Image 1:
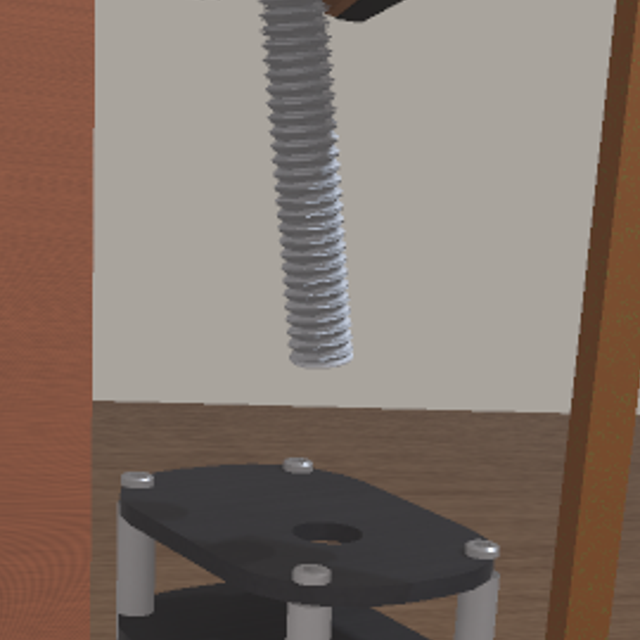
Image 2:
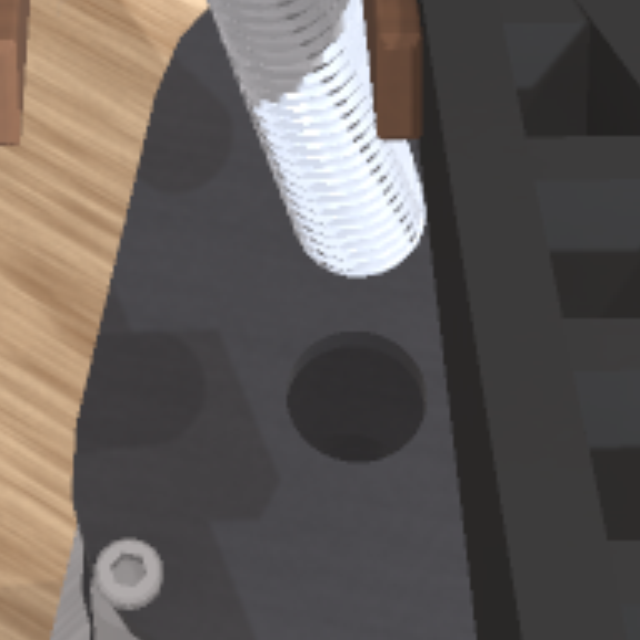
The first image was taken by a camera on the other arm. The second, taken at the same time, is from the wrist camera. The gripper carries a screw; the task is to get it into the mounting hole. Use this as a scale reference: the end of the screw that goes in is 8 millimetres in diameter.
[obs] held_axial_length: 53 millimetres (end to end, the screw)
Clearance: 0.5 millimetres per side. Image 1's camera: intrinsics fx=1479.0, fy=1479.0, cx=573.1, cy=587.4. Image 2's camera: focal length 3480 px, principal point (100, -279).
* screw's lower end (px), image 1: (321, 359)
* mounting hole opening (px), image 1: (327, 532)
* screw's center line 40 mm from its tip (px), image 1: (294, 10)
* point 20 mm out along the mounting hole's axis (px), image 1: (336, 375)
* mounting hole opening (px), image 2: (356, 396)
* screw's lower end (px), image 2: (361, 219)
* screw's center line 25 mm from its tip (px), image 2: (292, 22)
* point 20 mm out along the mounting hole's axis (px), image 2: (366, 267)
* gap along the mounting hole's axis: 22 mm
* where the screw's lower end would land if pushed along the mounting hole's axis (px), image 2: (351, 360)
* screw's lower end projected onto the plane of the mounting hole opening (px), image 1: (312, 528)
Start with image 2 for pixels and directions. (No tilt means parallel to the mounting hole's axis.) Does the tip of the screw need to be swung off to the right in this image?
No.
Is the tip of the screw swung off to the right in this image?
Yes.
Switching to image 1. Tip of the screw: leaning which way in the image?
Right
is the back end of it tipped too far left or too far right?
left
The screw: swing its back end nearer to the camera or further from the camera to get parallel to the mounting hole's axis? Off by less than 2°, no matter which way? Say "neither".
further
